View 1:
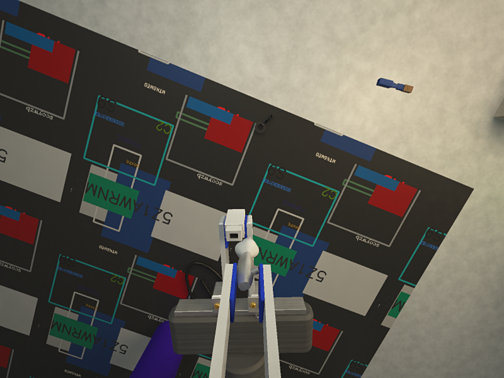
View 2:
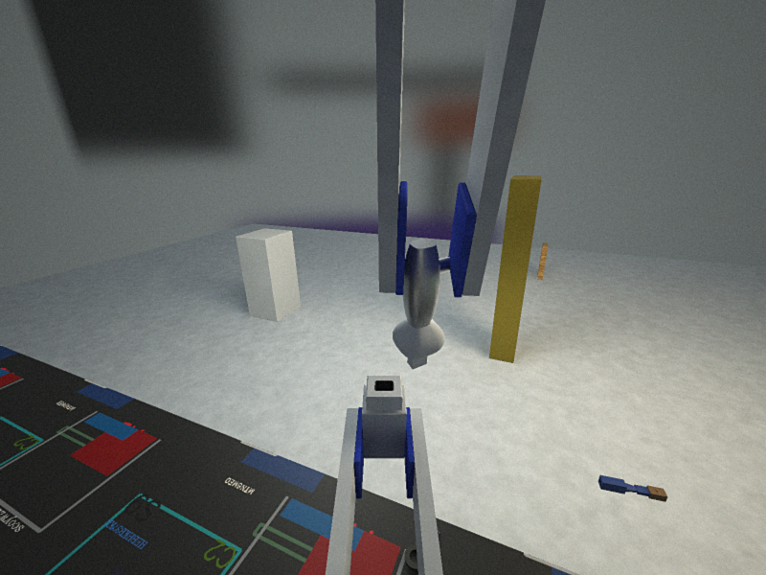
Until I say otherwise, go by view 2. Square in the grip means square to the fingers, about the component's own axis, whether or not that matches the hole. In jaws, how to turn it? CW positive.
+30°
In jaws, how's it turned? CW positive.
-30°
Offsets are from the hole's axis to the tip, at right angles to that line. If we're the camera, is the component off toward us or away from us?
away from us
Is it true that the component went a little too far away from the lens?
Yes
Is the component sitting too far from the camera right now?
Yes
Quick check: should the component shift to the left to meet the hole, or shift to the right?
It should shift to the left.
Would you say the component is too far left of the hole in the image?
No
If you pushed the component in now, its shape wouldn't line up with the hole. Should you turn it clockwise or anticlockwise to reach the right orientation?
Turn it clockwise.
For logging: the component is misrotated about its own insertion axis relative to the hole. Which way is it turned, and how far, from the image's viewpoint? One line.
counterclockwise 26 degrees
